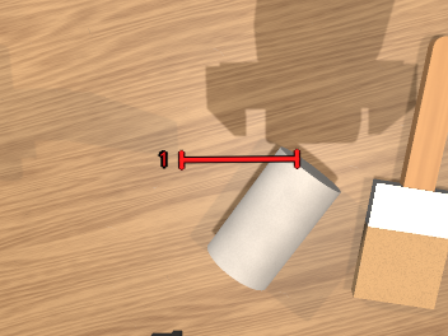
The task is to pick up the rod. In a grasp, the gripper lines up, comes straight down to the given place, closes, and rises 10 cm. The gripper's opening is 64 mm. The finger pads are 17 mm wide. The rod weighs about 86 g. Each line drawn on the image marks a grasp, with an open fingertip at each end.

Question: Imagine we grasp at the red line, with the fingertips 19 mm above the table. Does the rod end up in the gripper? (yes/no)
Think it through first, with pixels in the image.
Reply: Open fingertips: (181, 160) and (297, 158)
Way in: a finger hits the rod at (308, 178).
Answer: no
